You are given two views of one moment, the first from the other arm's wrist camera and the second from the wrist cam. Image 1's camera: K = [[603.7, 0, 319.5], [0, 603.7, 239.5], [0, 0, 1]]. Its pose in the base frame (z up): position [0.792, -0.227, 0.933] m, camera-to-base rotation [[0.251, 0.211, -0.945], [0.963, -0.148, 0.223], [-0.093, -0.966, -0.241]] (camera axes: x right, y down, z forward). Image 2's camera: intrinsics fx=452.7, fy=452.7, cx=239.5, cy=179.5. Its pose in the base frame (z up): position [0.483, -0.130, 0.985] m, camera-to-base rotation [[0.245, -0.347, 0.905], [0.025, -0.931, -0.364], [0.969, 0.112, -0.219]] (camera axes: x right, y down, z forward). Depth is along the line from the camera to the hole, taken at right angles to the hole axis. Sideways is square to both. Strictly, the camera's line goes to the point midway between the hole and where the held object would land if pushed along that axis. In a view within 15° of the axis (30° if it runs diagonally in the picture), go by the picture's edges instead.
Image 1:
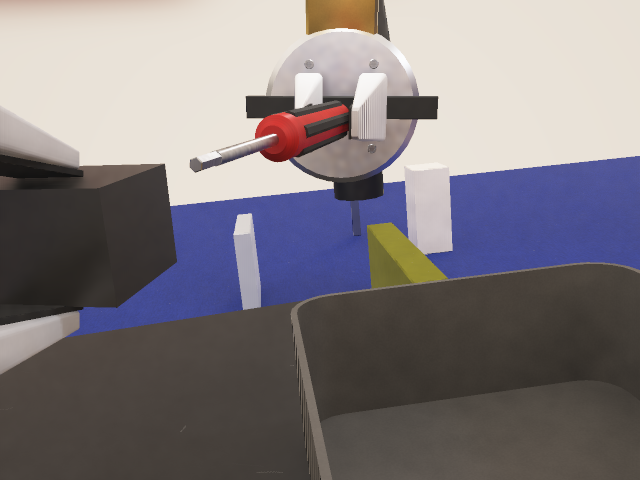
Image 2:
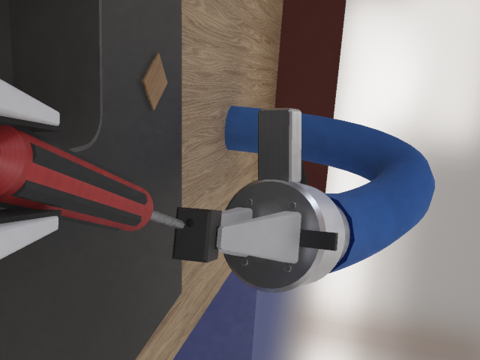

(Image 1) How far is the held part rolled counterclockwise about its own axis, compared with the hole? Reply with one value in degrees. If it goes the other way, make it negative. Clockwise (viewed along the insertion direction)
13

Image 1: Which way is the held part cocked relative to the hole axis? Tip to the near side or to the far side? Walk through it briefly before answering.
Tip at [195, 165]
50 mm back along its center line: [274, 139]
If it were straight, that would be at [256, 139]
The difference has a component of 16.5 px to the near side
At about 3.08 px/mm, that's 16.5 / 3.08 = 5.4 mm
Its rear end leans asin(5.4 / 50) = 6° that way, so its tip points to the far side
So: Far side
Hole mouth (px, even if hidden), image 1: [138, 218]
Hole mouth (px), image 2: [189, 222]
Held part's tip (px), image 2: [180, 225]
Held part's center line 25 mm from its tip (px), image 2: [160, 218]
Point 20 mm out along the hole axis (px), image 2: [176, 223]
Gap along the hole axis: 30.4 mm
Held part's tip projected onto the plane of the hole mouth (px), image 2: [199, 224]
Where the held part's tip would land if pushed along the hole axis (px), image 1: [133, 191]

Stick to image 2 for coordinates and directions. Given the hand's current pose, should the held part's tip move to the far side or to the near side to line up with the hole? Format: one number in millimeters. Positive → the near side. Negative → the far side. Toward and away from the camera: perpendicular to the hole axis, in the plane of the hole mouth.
-5.2

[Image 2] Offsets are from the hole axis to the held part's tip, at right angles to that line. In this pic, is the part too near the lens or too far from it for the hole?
Too near
